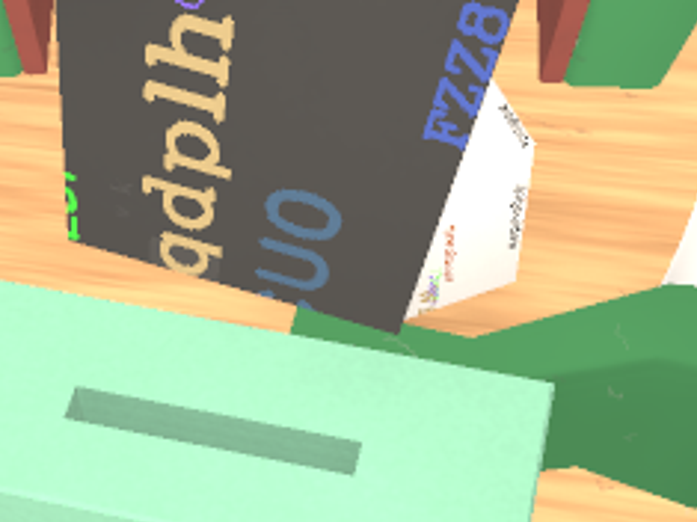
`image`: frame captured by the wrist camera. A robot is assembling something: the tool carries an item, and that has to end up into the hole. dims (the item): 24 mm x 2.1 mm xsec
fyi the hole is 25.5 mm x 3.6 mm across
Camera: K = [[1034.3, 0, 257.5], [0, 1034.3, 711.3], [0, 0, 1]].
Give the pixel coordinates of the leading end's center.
[237, 279]
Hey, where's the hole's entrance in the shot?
[212, 430]
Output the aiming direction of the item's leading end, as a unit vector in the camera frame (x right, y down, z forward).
[-0.13, 0.36, 0.92]
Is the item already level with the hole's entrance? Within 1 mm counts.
No
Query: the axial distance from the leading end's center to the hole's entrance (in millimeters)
16 mm
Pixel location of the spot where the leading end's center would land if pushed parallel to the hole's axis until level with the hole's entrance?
[242, 427]
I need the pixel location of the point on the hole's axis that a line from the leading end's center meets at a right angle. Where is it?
[200, 281]
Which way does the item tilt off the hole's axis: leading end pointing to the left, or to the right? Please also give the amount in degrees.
Left, 7.6 degrees
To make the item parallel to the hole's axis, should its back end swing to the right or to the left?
Left
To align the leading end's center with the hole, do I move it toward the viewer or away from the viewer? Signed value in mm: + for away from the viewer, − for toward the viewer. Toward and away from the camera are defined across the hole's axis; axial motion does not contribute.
0
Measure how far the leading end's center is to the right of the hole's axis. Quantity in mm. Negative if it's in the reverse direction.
3
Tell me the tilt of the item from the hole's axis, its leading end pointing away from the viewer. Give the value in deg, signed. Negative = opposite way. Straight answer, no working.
1.6
